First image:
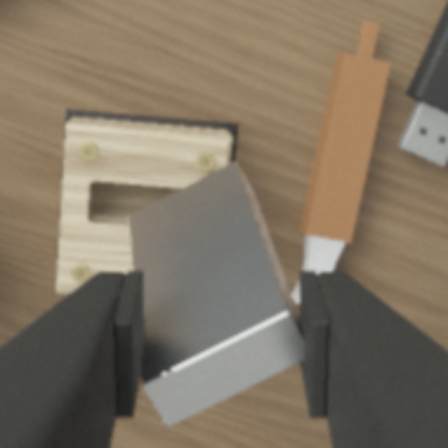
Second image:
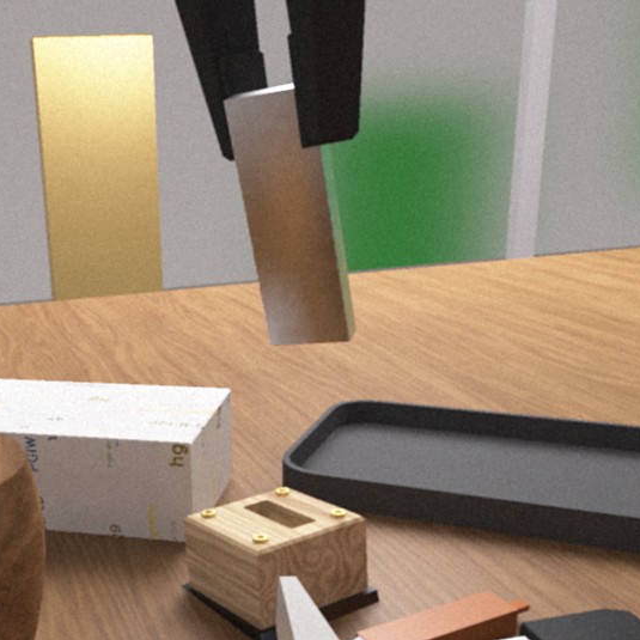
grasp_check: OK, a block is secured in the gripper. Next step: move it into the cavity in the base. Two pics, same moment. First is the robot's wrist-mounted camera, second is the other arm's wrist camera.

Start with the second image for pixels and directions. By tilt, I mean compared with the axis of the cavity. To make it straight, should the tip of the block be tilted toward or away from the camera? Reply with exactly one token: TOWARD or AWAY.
TOWARD
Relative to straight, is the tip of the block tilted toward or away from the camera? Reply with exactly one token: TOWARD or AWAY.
AWAY
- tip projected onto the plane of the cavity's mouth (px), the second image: [320, 515]
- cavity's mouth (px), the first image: [142, 205]
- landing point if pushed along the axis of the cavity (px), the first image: [186, 173]
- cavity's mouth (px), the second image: [278, 513]
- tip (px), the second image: [313, 338]
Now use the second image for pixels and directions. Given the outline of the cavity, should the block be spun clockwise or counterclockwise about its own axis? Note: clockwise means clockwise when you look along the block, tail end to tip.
clockwise
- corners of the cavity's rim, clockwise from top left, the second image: [241, 507], [266, 499], [318, 520], [291, 529]
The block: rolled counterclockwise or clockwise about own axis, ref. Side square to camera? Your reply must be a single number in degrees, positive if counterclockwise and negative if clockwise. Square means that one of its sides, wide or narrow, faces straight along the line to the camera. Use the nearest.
-20
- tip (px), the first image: [191, 205]
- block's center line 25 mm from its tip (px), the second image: [298, 250]
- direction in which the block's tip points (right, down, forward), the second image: [0.22, 0.88, 0.42]
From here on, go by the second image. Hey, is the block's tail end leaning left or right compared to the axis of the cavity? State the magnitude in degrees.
7° left
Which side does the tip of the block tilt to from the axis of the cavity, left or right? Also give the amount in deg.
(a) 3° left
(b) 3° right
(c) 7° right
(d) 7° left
c
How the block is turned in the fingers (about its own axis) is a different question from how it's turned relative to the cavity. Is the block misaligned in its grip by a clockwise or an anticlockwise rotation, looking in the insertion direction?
Anticlockwise
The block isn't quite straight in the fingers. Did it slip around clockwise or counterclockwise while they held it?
It slipped around counterclockwise, 27 degrees.
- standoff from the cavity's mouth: 52 mm
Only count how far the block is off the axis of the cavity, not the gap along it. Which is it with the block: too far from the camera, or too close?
Too close to the camera, 3 mm.
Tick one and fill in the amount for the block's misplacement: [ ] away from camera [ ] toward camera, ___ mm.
Toward camera, 3 mm
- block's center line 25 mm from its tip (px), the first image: [202, 257]
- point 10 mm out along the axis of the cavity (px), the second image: [276, 481]
